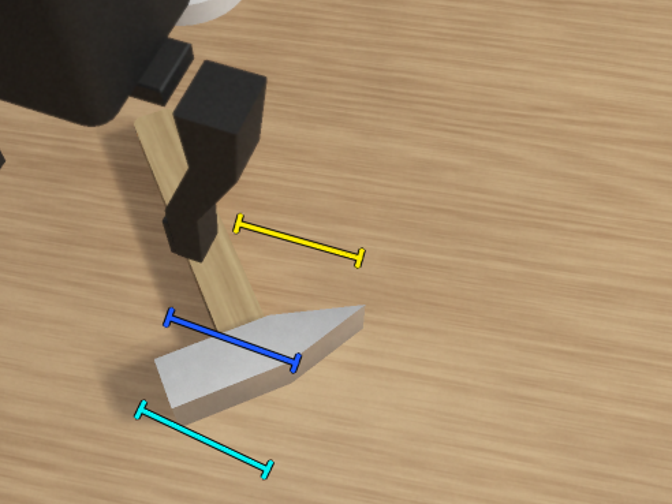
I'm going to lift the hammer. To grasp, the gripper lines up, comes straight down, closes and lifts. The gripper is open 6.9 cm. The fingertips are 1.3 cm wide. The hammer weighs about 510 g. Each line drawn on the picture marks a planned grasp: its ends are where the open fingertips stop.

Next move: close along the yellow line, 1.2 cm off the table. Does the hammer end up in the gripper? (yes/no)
no
